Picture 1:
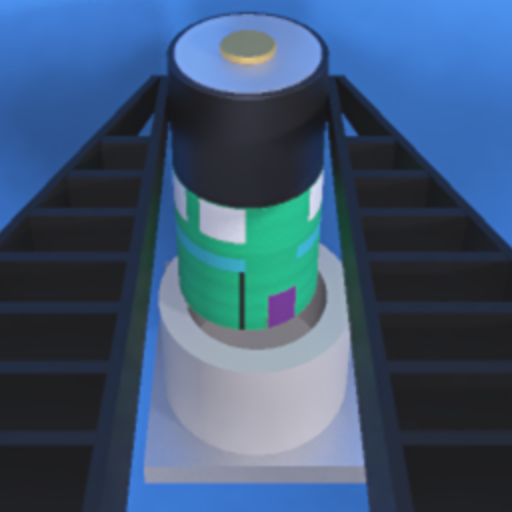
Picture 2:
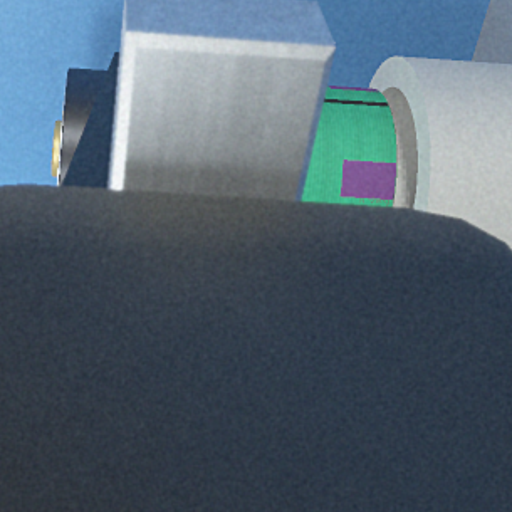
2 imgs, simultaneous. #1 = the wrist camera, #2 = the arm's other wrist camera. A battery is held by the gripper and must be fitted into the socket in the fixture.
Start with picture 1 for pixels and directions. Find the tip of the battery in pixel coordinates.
(248, 276)
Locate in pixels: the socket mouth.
(256, 292)
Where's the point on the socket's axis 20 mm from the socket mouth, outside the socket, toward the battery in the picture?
(256, 210)
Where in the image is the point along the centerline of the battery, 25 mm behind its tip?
(248, 172)
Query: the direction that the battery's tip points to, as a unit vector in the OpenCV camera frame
[0.00, 0.86, 0.51]
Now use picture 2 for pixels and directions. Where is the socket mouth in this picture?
(387, 170)
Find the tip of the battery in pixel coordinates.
(371, 169)
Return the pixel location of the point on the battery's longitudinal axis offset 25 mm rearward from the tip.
(217, 159)
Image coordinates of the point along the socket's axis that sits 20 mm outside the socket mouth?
(262, 162)
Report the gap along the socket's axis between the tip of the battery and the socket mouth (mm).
1.8
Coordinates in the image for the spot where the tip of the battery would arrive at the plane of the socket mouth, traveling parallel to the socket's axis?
(381, 169)
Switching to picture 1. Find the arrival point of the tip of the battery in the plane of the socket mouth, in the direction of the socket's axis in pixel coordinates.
(248, 283)
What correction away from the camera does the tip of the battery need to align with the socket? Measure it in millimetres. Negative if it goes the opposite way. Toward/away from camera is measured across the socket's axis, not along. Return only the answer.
-2.1
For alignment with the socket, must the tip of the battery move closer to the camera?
Yes
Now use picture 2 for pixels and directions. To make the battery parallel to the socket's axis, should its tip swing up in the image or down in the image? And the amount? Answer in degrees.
0.0°
